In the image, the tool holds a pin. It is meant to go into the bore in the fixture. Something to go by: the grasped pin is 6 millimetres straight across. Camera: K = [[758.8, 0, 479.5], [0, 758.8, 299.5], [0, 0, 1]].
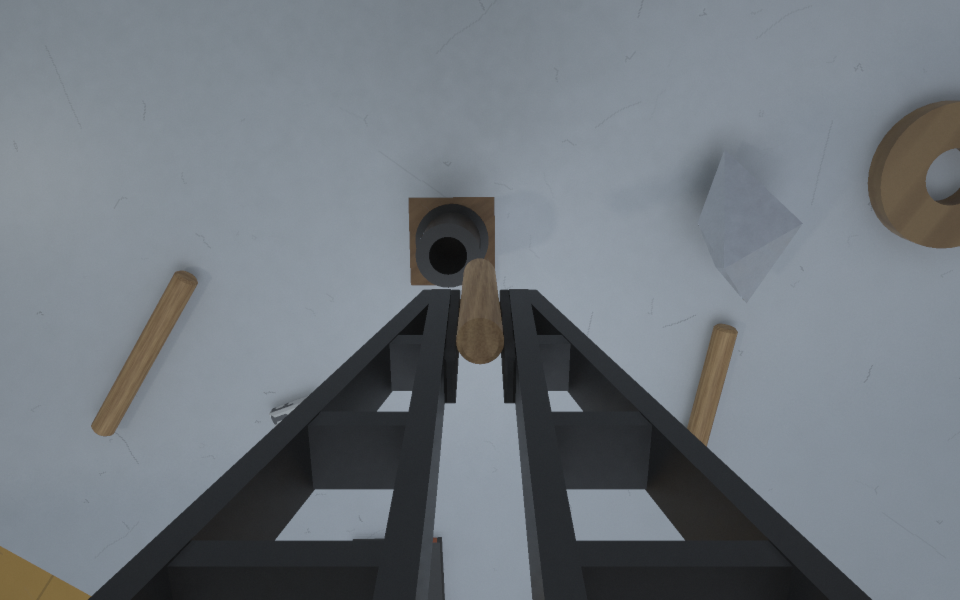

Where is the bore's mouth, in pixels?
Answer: (448,255)
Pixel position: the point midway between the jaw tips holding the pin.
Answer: (480,308)
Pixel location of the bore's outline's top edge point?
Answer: (447,236)
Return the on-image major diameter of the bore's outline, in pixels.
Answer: 38 px
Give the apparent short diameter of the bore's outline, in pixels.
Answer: 38 px
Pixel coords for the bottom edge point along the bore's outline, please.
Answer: (448,274)
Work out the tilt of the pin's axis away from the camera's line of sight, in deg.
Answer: 10°
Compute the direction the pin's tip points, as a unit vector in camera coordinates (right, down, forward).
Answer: [0.00, -0.21, 0.98]
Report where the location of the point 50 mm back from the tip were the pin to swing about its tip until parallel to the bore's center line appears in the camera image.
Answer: (479,345)
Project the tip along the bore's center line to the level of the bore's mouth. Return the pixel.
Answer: (479,257)
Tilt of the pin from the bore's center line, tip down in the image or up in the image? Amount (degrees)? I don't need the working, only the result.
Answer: 0°
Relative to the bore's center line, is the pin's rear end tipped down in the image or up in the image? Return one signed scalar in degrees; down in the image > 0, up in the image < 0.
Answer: 0
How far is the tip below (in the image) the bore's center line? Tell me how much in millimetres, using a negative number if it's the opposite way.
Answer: +0.3
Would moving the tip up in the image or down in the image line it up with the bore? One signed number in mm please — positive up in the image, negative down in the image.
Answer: +0.3
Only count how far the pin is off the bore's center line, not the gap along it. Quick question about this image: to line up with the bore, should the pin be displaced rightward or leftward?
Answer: It should be displaced leftward.
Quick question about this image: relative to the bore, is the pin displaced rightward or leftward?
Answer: It's displaced rightward.
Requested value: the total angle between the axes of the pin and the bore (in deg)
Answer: 0°
